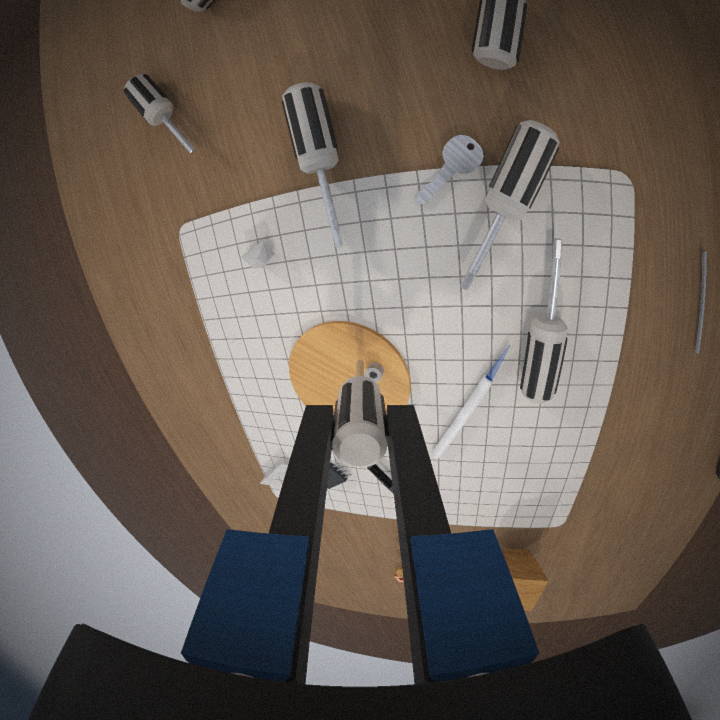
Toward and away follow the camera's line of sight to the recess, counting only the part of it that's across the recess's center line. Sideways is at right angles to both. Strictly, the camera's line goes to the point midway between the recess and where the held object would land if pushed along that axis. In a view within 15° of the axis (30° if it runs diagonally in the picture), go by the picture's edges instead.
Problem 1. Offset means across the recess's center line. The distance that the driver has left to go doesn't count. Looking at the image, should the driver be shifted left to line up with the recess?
No
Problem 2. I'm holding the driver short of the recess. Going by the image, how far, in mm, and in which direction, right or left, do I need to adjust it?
11.5 mm, right
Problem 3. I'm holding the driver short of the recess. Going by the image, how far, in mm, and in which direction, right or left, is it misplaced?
11.5 mm, left
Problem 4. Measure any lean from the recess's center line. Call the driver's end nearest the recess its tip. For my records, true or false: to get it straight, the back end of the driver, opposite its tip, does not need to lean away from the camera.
False
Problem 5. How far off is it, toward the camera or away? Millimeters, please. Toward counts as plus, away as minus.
+4.5 mm
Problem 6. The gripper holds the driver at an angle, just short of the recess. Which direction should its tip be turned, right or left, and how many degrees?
Right, 11 degrees
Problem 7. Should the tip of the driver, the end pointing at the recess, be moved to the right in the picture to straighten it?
Yes
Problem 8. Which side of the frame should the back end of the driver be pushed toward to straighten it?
Left
